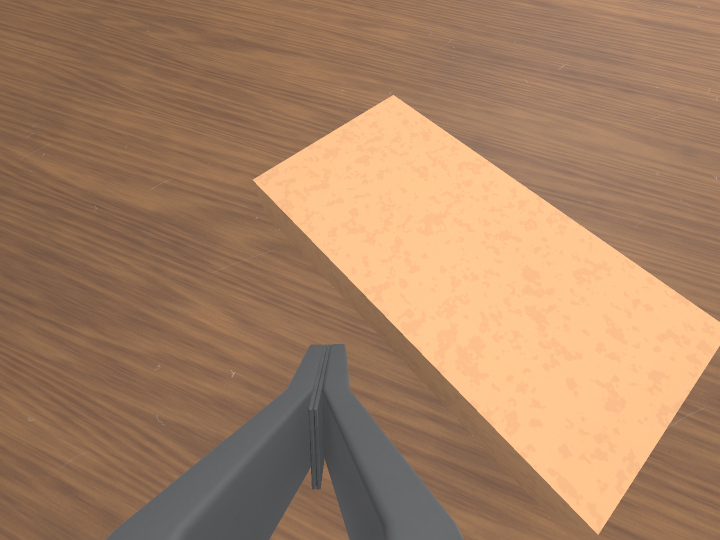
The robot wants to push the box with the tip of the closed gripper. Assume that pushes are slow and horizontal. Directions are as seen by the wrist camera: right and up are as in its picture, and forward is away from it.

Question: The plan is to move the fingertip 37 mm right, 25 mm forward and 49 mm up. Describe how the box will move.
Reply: It slides, and turns clockwise by about 25° (seen from above).

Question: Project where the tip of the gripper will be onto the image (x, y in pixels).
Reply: (425, 234)

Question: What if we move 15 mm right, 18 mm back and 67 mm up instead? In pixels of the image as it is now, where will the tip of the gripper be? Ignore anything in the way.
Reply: (377, 151)

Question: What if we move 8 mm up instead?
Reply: (328, 348)

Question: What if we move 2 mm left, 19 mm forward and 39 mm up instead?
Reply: (326, 257)

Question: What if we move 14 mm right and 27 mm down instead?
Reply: (369, 454)

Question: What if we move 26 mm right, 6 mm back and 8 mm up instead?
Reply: (408, 354)
